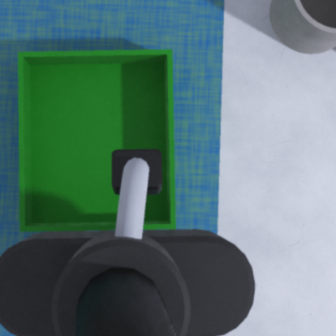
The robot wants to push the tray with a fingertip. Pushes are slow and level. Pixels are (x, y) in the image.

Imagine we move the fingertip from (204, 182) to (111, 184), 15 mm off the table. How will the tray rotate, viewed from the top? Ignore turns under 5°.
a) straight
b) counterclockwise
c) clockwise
c
